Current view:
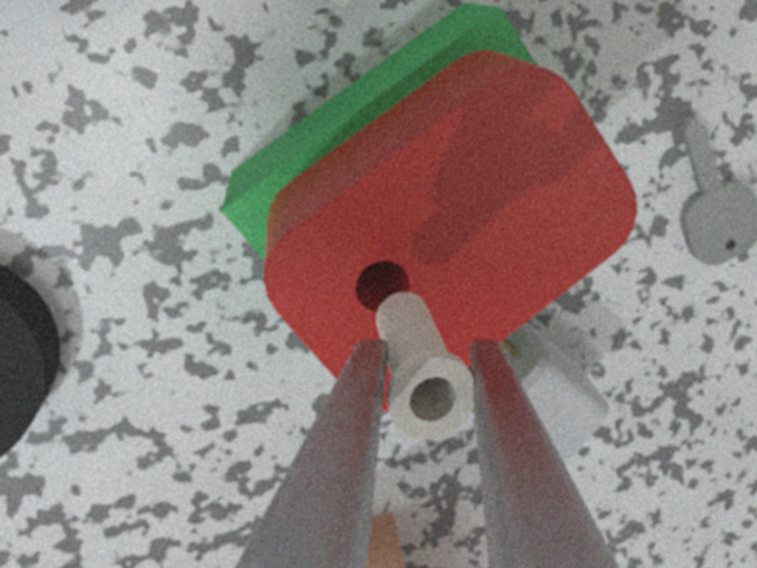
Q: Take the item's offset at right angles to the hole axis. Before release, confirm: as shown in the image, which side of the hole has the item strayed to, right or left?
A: Right

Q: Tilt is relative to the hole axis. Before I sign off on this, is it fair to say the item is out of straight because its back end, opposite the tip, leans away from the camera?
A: No
